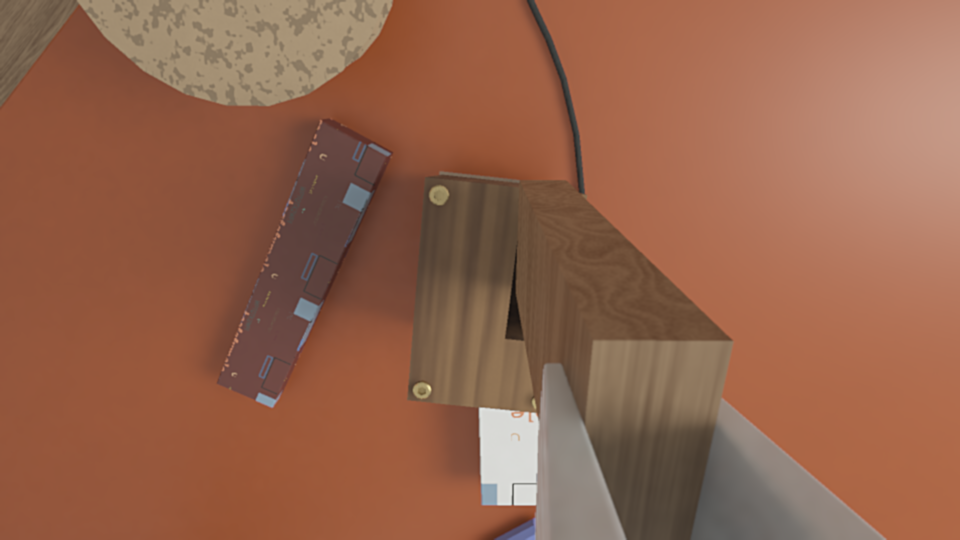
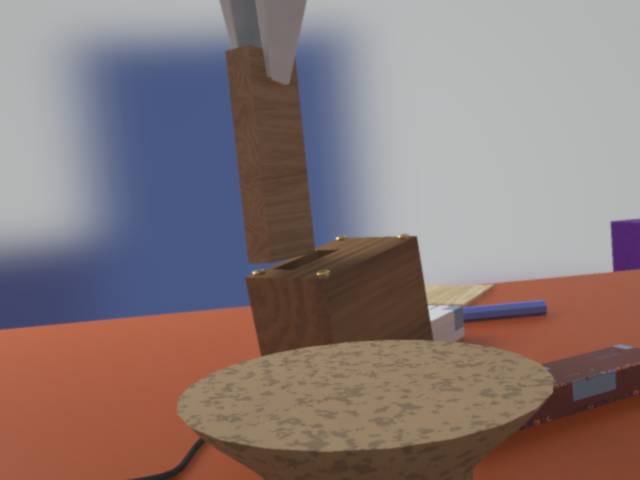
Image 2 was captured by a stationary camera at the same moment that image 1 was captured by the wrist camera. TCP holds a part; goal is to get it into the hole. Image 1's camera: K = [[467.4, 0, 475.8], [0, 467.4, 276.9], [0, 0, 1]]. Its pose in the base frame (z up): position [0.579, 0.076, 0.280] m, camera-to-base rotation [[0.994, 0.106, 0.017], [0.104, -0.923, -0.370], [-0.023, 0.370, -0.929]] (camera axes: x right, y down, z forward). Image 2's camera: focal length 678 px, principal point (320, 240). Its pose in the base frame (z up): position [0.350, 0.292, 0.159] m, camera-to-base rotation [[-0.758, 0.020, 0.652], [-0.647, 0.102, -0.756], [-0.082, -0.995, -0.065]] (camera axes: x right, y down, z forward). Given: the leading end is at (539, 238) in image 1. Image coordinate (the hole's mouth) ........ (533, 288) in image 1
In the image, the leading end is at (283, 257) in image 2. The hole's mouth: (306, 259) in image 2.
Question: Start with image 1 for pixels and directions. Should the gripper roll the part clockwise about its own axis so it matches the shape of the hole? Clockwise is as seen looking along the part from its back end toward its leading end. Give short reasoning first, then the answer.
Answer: Across its leading end, its midline runs from (517, 238) to (561, 238)
Matched to the hole, that would run from (517, 236) to (561, 240)
So it's rolled about 6° anticlockwise
Final answer: Yes

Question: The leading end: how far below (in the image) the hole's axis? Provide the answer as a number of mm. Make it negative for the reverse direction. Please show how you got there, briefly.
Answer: Leading end at (539, 238), hole at (533, 288)
Gap along the axis ≈ 6.2 mm
Pushed straight in, it lands at (537, 235)
Its miss has a component of 52.8 px toward the top of the picture
Scale that way ≈ 2.74 px/mm
Offset = 52.8 / 2.74 = 19.3 mm
Final answer: -19.3

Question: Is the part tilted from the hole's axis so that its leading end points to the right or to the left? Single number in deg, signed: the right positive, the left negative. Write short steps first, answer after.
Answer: Leading end at (539, 238)
50 mm back along its center line: (563, 295)
If it were straight, that would be at (566, 269)
The difference has a component of 1.1 px to the left
At about 4.21 px/mm, that's 1.1 / 4.21 = 0.3 mm
Its back end leans asin(0.3 / 50) = 0° that way
Final answer: 0

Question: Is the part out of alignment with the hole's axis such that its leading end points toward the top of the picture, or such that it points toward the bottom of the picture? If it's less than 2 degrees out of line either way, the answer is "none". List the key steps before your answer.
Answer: Leading end at (539, 238)
50 mm back along its center line: (563, 295)
If it were straight, that would be at (566, 269)
The difference has a component of 27.3 px toward the bottom of the picture
At about 4.09 px/mm, that's 27.3 / 4.09 = 6.7 mm
Its back end leans asin(6.7 / 50) = 8° that way, so its leading end points toward the top of the picture
Final answer: Up

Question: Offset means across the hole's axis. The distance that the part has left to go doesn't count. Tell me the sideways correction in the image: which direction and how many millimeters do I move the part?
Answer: Left, 0.7 mm

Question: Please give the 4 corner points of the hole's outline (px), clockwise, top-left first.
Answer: (518, 230), (564, 235), (548, 343), (504, 339)

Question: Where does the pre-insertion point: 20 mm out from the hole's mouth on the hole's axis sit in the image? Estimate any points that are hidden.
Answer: (540, 304)

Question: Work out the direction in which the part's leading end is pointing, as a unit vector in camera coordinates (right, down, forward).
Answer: [0.01, -0.35, 0.93]

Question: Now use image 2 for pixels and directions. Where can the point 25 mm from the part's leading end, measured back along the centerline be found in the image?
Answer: (278, 211)

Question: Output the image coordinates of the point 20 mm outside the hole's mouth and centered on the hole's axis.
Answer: (299, 224)

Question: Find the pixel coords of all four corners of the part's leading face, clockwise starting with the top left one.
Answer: (248, 263), (293, 253), (315, 252), (271, 262)

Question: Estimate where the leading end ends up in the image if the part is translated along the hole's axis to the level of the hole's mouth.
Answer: (285, 269)

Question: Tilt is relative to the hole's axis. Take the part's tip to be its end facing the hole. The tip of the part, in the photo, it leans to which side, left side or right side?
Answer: left

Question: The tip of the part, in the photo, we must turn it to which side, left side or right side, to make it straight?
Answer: right

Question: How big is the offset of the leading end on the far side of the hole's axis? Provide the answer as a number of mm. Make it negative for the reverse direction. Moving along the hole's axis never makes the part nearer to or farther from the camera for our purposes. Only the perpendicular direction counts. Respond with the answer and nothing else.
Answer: -14.8

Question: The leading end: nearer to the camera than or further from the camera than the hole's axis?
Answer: Nearer
